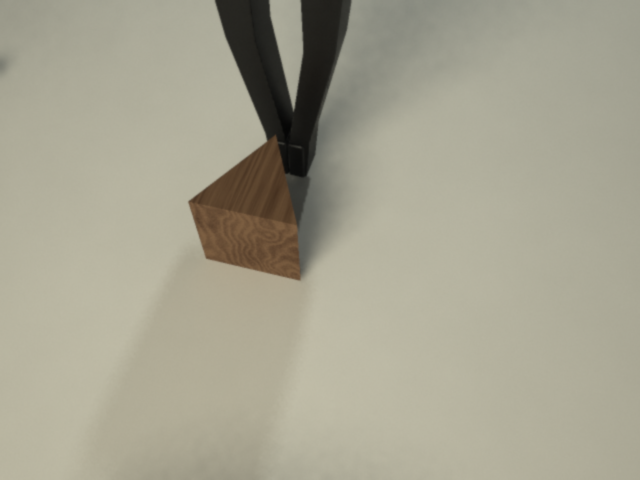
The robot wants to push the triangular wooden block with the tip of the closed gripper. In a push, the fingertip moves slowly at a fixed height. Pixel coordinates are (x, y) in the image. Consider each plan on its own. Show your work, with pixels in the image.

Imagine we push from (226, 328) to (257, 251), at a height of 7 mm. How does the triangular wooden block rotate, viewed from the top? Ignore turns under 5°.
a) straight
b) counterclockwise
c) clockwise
Center of mass: (258, 216)
Looking along the push, its line passes 1 mm right of the center of mass.
That leaves almost no lever to turn it.
Answer: a

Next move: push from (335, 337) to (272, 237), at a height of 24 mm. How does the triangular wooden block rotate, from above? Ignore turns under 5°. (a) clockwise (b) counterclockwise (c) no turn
Center of mass: (258, 216)
The line of the push goes through the center of mass.
The fingertip meets that side 44° from head-on, so it slides along it, and the force ends up right of the center of mass.
That turns it counterclockwise.
Answer: b
